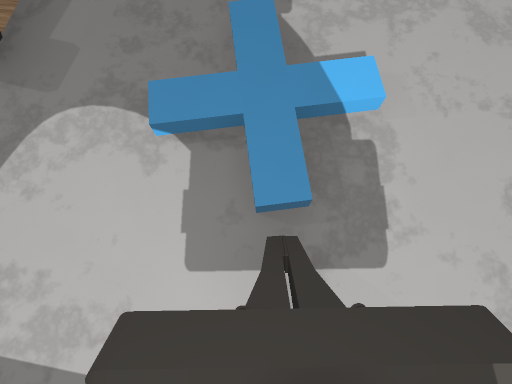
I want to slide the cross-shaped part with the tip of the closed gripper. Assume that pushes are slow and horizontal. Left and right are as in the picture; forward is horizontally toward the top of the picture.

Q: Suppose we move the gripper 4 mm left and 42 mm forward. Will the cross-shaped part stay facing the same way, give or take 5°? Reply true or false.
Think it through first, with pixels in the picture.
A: The push goes from (281, 243) to (273, 169).
In the picture, it goes mostly up.
The center of mass is at (265, 95).
The push's line passes through the center of mass.
Pushing up, through the center of mass, slides it with almost no turn.
Answer: true
